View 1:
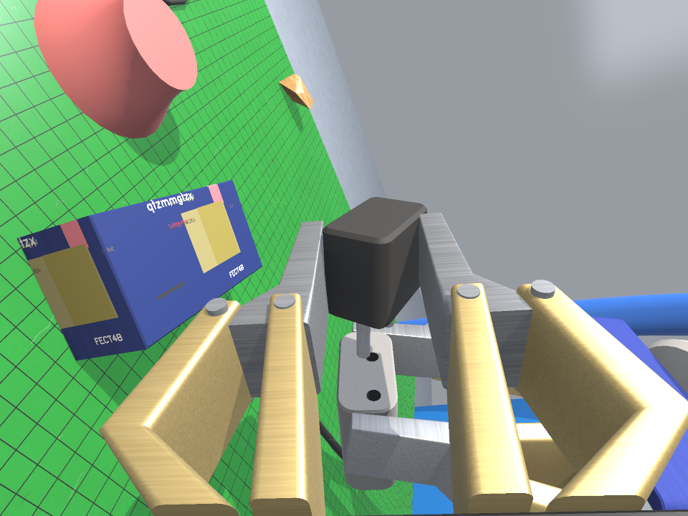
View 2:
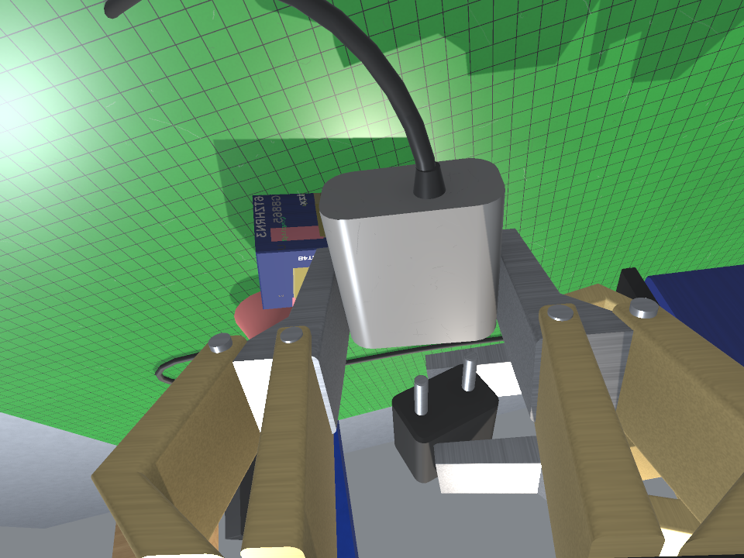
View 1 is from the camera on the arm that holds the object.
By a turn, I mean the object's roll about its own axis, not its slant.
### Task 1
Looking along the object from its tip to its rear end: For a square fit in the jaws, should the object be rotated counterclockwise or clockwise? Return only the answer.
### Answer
Clockwise
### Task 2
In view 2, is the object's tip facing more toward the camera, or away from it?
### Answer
Toward
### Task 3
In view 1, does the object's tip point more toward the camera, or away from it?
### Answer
Away
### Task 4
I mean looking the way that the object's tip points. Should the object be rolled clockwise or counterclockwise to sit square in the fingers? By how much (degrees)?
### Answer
Counterclockwise, 28 degrees
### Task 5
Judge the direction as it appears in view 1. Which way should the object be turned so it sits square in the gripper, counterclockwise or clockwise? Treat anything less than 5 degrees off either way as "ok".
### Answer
Counterclockwise
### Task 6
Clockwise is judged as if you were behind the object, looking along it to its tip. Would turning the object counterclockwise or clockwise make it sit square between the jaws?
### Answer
Counterclockwise
